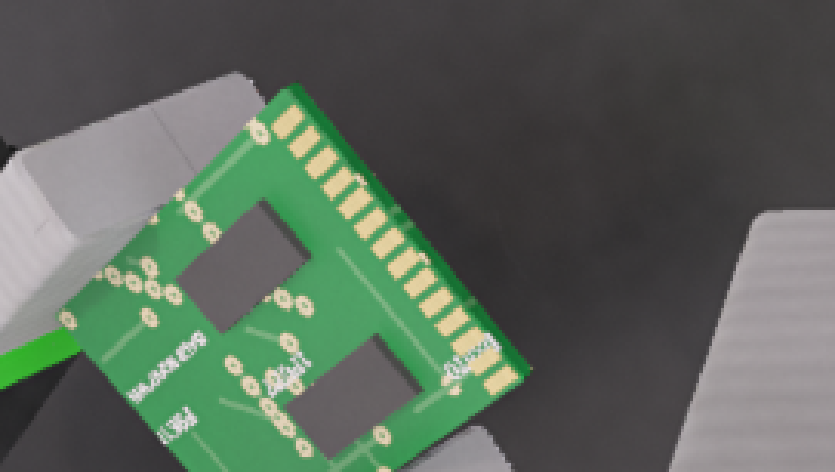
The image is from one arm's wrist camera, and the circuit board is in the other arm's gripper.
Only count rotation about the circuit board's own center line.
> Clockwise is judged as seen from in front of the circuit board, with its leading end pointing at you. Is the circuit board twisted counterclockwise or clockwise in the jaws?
counterclockwise
